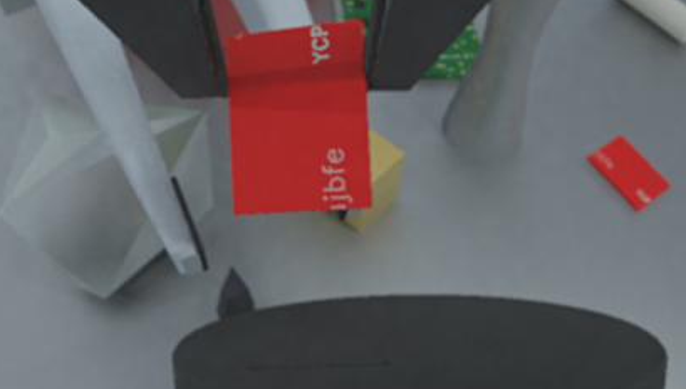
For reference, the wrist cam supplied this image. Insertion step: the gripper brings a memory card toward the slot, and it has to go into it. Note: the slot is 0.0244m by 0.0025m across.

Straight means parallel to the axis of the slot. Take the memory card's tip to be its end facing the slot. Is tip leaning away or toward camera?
toward
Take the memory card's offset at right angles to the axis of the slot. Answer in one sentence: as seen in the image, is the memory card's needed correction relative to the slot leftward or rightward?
Its needed correction is rightward.
